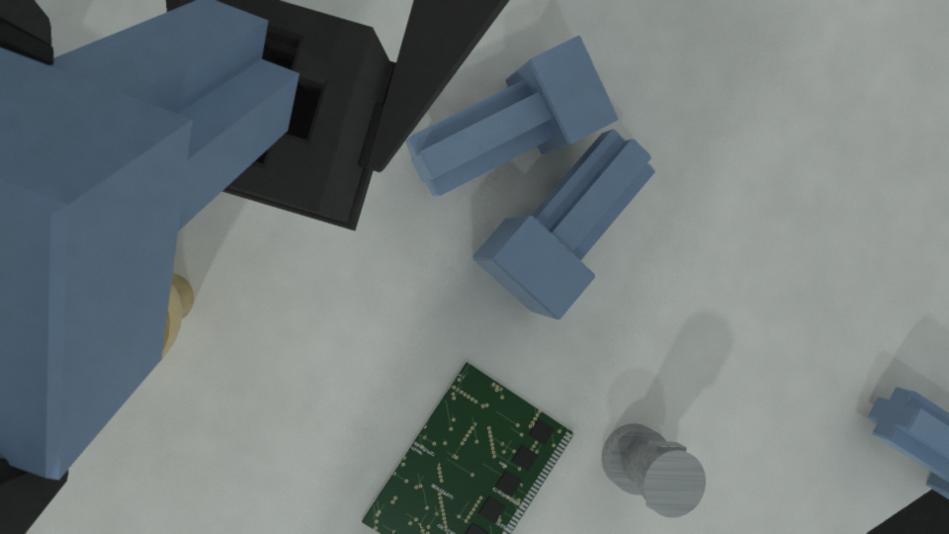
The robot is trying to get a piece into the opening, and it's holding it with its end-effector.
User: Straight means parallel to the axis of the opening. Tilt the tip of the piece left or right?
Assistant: Left
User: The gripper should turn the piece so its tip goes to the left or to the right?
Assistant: So the tip goes to the left.
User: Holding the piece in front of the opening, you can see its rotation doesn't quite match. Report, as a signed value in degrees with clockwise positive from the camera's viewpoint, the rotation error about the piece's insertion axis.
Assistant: +5 degrees
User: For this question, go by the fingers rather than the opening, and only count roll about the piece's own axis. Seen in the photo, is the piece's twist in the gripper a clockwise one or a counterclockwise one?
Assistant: It's a clockwise twist.
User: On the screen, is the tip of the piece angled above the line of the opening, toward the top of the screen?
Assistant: Yes
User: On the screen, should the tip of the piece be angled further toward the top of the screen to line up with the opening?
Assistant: No
